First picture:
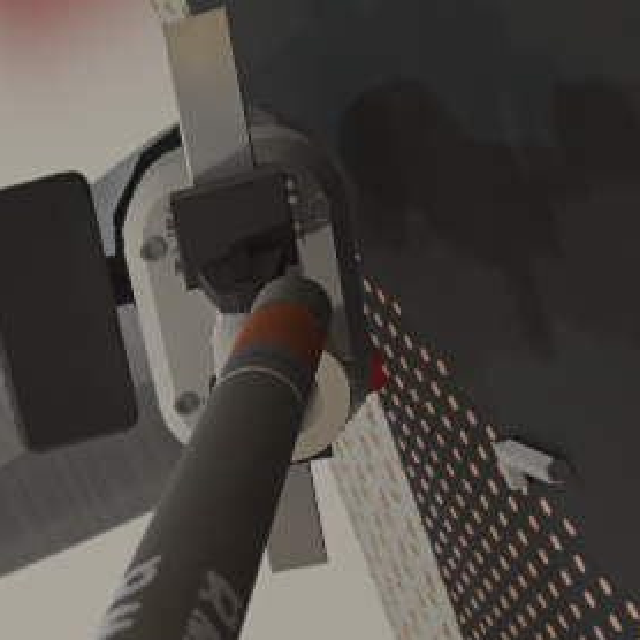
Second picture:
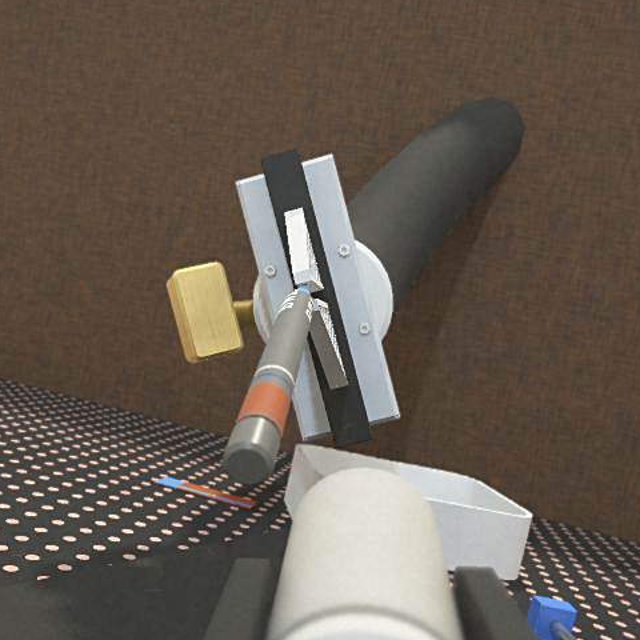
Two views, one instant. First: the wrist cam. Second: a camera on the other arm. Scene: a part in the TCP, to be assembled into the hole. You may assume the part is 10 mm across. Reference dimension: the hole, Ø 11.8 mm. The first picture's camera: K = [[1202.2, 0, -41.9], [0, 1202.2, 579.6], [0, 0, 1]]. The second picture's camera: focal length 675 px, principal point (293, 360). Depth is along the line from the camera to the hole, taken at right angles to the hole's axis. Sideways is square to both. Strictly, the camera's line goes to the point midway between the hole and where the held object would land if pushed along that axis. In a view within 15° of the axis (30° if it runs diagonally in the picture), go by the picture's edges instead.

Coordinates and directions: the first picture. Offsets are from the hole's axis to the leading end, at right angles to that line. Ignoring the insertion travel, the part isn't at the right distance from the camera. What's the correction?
Move it farther from the camera.

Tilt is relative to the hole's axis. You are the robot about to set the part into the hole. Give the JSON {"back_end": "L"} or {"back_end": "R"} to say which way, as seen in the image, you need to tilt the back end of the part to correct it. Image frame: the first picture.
{"back_end": "R"}

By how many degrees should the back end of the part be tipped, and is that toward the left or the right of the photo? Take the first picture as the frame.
11.1°, toward the right.

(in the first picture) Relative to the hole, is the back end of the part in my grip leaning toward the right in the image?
No
